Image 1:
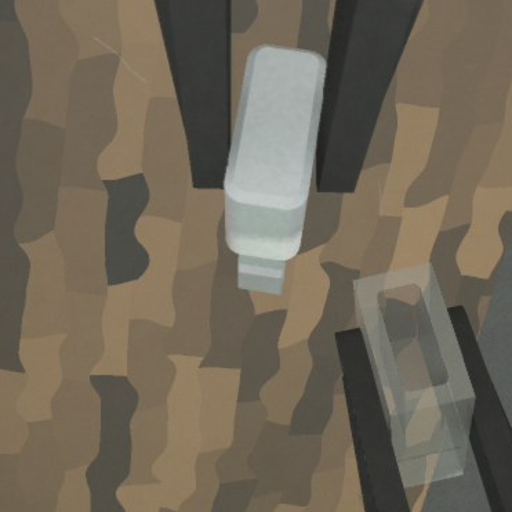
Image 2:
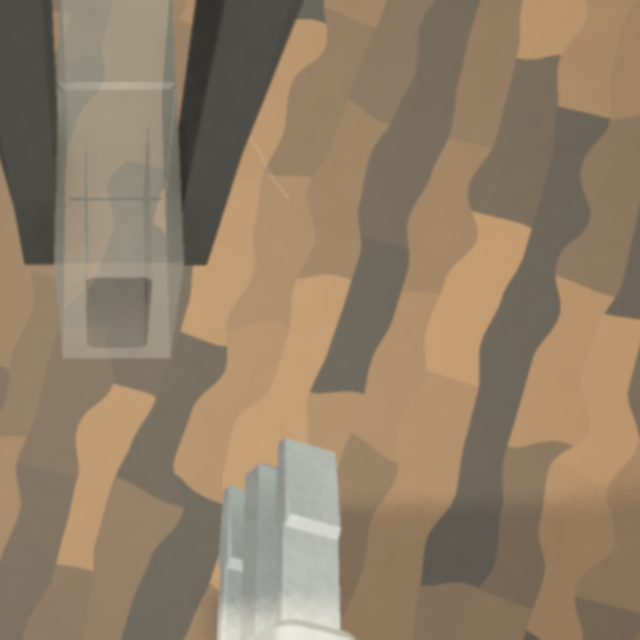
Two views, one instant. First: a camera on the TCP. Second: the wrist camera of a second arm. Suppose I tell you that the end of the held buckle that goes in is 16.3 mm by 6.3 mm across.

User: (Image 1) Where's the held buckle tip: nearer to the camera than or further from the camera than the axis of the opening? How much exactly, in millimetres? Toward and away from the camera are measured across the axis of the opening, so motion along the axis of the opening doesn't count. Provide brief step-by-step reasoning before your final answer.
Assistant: Image 1: leading end at (267, 243), opening at (411, 336)
Image 2: leading end at (277, 472), opening at (117, 315)
Let g be the gap along the axis, d the offset away from image 1's camera, and s the offset to the right in image 1
s ≈ -19.5 mm
In image 1 it looks 12.5 mm out along the axis: 0.41 g + 0.9 d + 0.14 s = 12.5
In image 2 it looks 17.8 mm out along the axis: 0.9 g + 0.44 d - 0.06 s = 17.8
Solving: g = 13.1 mm, d = 10.9 mm
Final answer: further, 10.9 mm
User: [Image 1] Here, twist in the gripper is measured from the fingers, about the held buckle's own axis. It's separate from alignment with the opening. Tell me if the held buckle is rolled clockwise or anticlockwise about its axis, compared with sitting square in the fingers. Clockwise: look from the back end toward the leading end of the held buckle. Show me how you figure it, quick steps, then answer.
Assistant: Across its leading end, its midline runs from (245, 240) to (288, 247)
Square in the fingers, that would run from (245, 243) to (288, 244)
So it's rolled about 8° clockwise
Final answer: clockwise
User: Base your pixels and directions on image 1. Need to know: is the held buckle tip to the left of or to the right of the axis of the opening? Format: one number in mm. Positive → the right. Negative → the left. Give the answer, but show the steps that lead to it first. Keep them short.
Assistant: Leading end at (267, 243), opening at (411, 336)
Gap along the axis ≈ 13.1 mm
Pushed straight in, it lands at (276, 285)
Its miss has a component of 128.0 px to the left
Scale that way ≈ 6.58 px/mm
Offset = 128.0 / 6.58 = 19.5 mm
Final answer: -19.5
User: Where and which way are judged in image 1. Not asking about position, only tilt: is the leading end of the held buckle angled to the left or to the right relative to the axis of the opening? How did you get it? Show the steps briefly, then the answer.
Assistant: Leading end at (267, 243)
30 mm back along its center line: (274, 150)
If it were straight, that would be at (238, 121)
The difference has a component of 33.3 px to the right
At about 8.38 px/mm, that's 33.3 / 8.38 = 4.0 mm
Its back end leans asin(4.0 / 30) = 8° that way, so its leading end points to the left
Final answer: left
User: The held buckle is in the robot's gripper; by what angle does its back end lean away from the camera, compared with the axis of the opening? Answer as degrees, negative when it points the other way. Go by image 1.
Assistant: -9
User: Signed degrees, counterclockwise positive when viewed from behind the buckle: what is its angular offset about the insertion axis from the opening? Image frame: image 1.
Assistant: -20
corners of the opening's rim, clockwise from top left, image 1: (375, 292), (418, 282), (450, 382), (404, 393)
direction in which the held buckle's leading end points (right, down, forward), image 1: [-0.02, 0.39, 0.92]
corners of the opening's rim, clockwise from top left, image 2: (84, 277), (153, 277), (146, 347), (87, 348)
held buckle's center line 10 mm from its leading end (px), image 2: (276, 557)
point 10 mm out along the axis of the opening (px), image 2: (118, 402)
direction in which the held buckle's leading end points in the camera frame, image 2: [0.12, -0.80, 0.59]
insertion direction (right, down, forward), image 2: [0.00, -0.89, 0.45]
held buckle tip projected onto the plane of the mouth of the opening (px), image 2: (268, 365)
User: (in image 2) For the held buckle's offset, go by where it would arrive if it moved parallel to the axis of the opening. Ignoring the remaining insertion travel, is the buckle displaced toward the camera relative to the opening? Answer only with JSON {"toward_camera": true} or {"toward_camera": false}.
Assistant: {"toward_camera": false}
